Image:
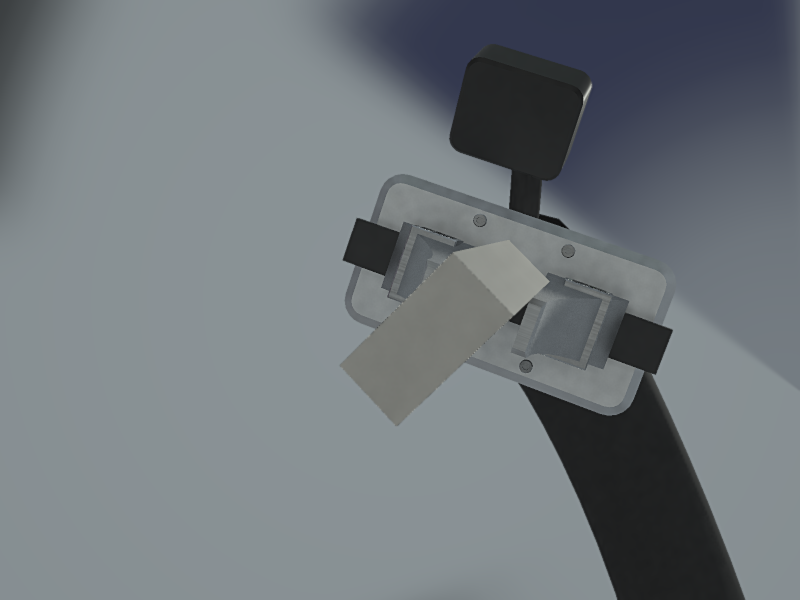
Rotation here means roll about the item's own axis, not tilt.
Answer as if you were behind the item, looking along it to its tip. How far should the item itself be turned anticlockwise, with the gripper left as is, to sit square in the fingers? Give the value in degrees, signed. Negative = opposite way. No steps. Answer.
-26
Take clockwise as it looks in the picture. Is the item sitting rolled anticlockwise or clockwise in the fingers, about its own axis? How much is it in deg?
26° clockwise
